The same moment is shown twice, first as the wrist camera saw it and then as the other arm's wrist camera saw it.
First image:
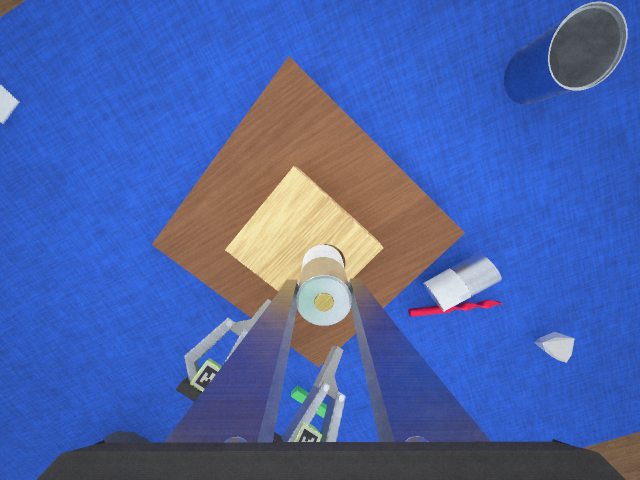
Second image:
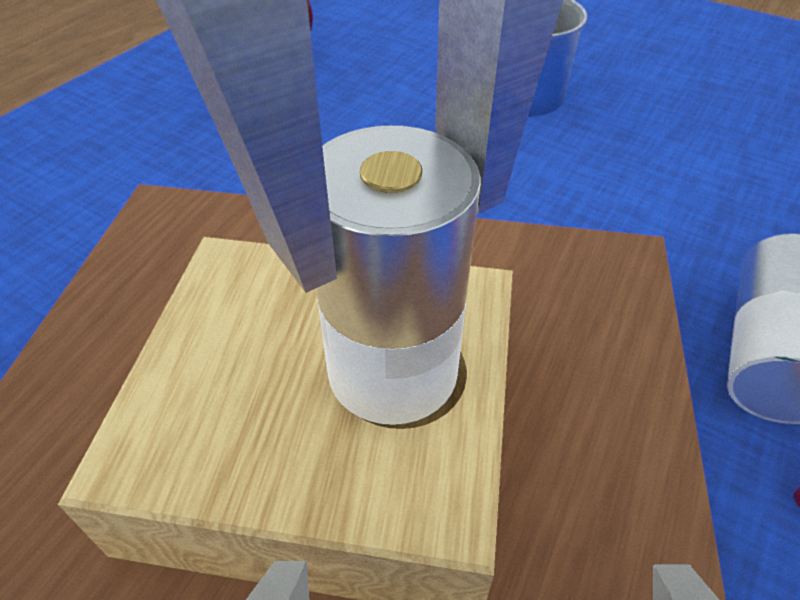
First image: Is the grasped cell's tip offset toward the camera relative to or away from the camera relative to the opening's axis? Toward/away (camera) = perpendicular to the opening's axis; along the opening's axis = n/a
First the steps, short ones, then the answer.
The first image: tip at [322, 263], opening at [325, 263]
The second image: tip at [392, 368], opening at [400, 370]
Let g be the gap along the axis, d the offset away from the first image's camera, and s the offset to the right in the first image
s ≈ -1.9 mm
In the first image it looks -0.2 mm out along the axis: 0.36 g + 0.93 d + 0.01 s = -0.2
In the second image it looks 0.5 mm out along the axis: 0.58 g - 0.68 d + 0.45 s = 0.5
Solving: g = 1.4 mm, d = -0.8 mm
Answer: toward
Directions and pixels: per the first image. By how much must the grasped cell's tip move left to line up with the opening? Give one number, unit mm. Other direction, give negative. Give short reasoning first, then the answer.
Tip at [322, 263], opening at [325, 263]
Gap along the axis ≈ 1.5 mm
Pushed straight in, it lands at [322, 262]
Its miss has a component of 2.3 px left
Scale that way ≈ 1.2 px/mm
Offset = 2.3 / 1.2 = 1.9 mm
Answer: -1.9
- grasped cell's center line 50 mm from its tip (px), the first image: [323, 292]
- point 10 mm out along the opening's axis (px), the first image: [325, 268]
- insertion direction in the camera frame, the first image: [0.01, -0.27, 0.96]
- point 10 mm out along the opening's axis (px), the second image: [400, 347]
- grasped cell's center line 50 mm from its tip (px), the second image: [391, 219]
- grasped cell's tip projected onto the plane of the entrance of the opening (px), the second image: [392, 372]
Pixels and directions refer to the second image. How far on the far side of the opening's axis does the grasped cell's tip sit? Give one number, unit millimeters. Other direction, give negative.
-0.4
